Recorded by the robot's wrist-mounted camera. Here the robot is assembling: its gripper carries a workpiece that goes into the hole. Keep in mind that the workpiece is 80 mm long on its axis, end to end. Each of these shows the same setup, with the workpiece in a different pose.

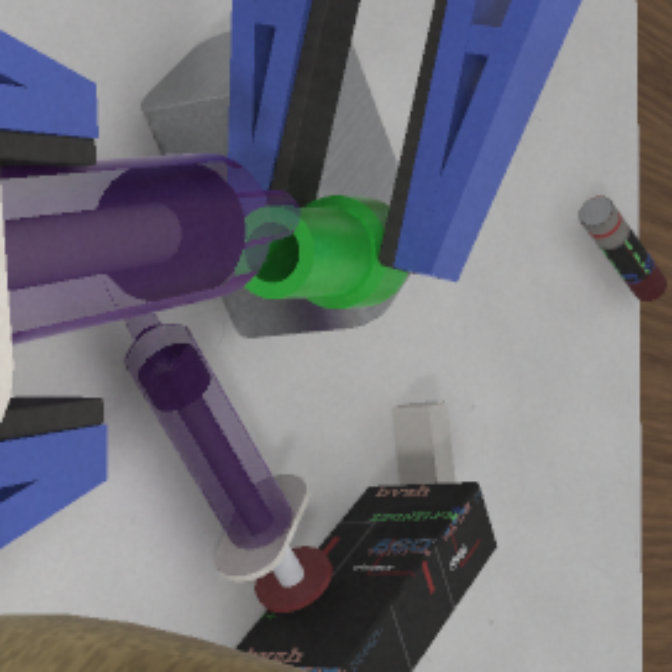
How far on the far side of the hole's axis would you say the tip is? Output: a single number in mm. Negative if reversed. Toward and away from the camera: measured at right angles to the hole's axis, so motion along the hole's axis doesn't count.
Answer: -4.4
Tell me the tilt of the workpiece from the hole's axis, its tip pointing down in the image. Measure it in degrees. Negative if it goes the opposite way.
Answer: -4
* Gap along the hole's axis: 7.6 mm

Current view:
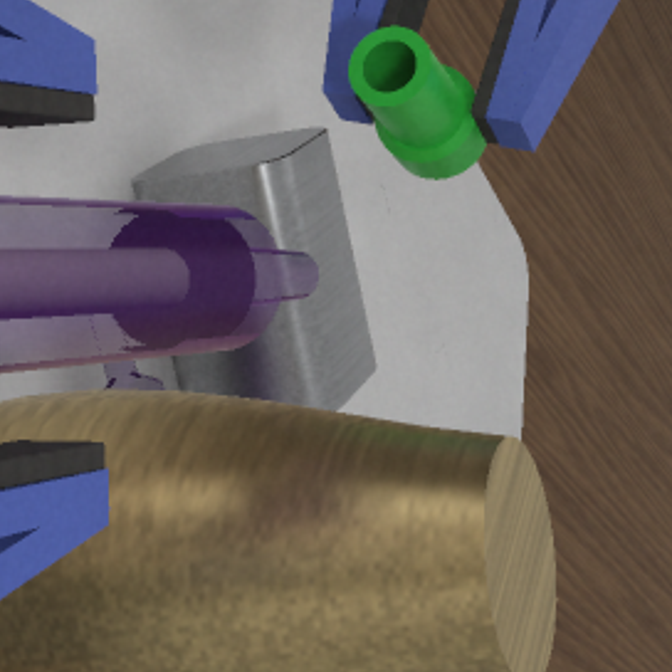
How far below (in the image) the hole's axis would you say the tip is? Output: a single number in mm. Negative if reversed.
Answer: 29.9
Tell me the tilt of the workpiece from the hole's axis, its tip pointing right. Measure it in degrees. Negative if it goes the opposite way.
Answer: 8
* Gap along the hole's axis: 22.2 mm

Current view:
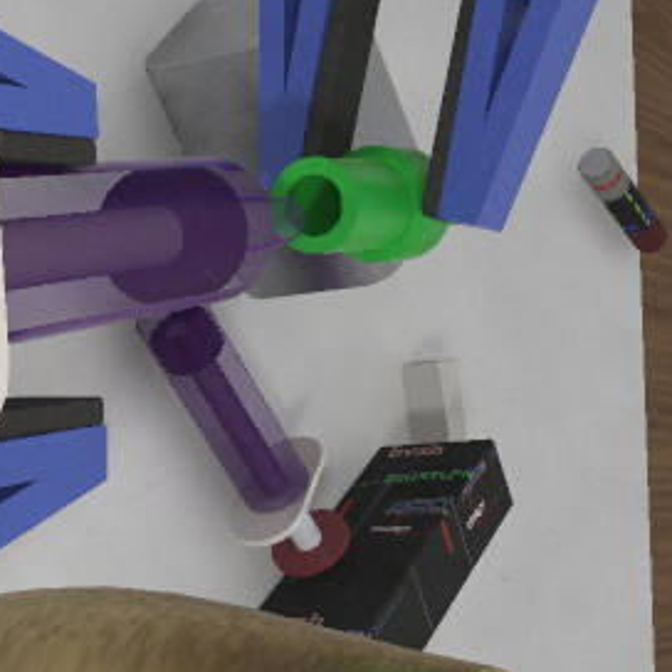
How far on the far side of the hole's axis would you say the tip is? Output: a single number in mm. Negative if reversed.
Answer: 2.0
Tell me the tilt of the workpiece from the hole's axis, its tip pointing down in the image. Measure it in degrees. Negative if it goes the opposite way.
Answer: -2
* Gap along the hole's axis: 3.0 mm

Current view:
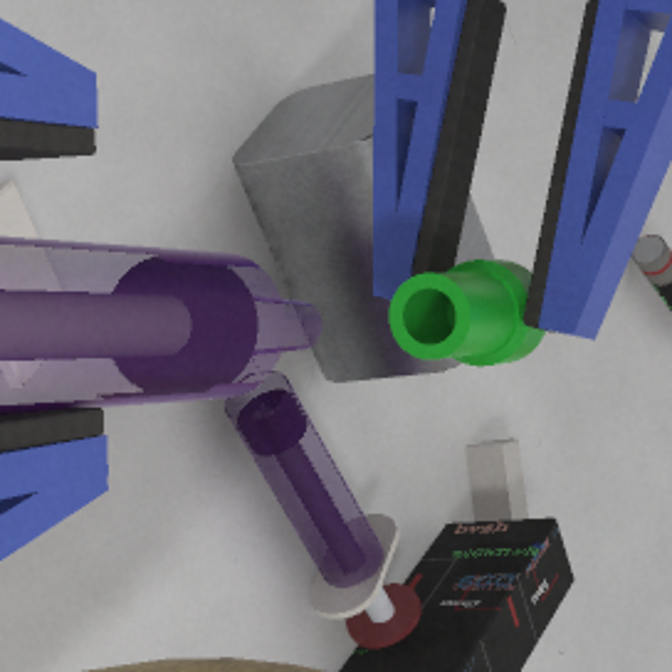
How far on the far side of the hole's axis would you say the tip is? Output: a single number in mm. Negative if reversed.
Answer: 2.4
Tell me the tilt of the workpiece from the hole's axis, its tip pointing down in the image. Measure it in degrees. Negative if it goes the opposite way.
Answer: 2
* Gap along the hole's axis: 28.4 mm

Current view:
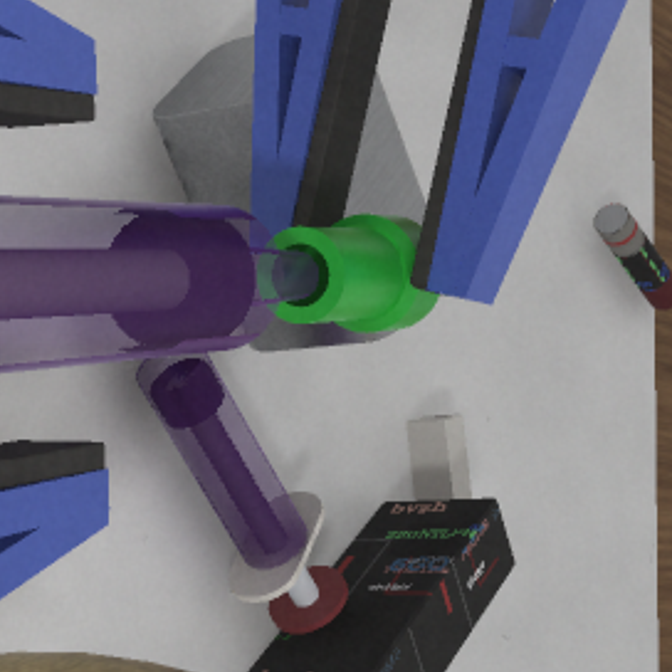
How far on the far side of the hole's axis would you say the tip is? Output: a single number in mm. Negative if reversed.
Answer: 0.0
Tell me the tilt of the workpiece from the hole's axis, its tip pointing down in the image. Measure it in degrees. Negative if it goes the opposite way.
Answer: 0
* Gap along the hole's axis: 0.7 mm

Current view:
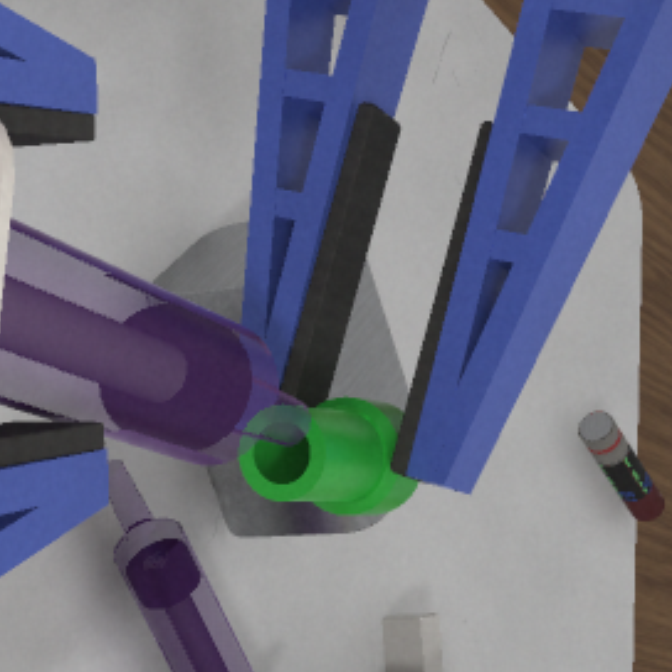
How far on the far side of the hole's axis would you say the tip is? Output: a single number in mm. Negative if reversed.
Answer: -2.1
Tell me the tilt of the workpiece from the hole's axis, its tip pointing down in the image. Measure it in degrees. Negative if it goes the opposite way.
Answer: 7
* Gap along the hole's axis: 3.2 mm

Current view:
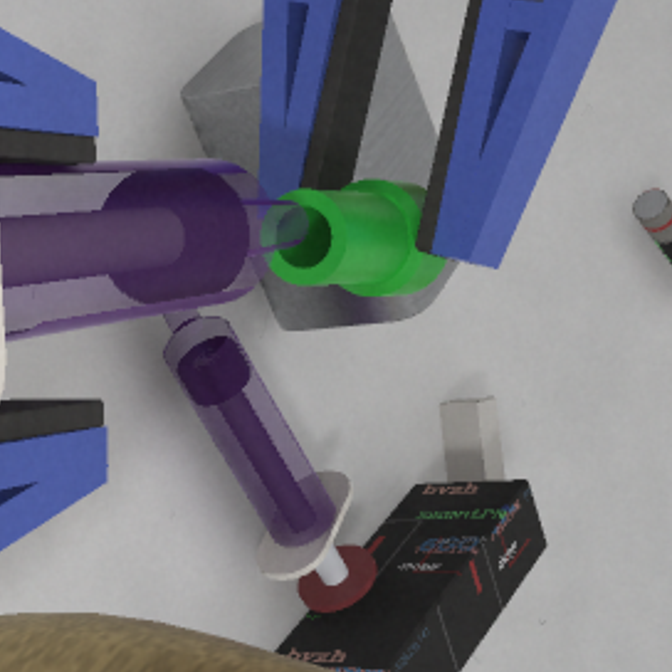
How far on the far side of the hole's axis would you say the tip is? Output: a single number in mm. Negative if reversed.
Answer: 0.7
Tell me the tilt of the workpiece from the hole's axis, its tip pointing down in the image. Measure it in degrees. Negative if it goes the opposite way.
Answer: -3
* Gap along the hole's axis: 2.3 mm

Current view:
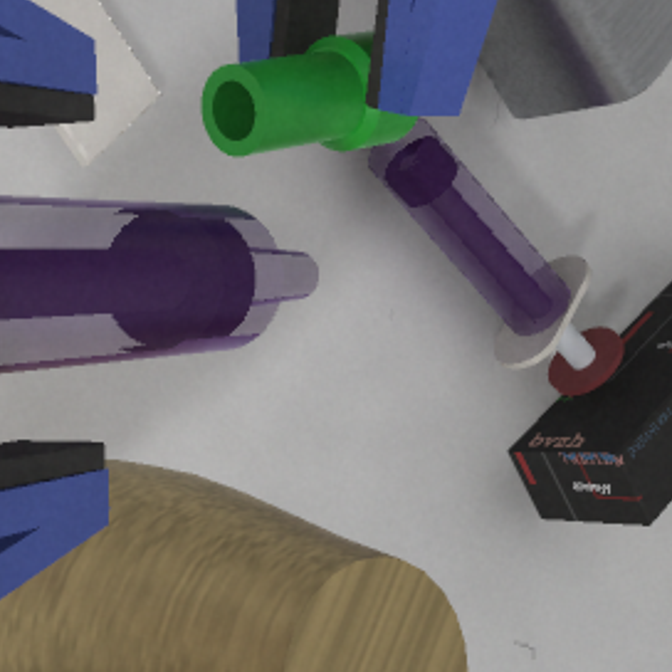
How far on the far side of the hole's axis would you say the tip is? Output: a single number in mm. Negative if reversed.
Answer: -8.5
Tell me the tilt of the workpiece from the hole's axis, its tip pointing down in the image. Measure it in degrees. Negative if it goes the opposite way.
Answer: 7
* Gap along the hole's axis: 4.2 mm
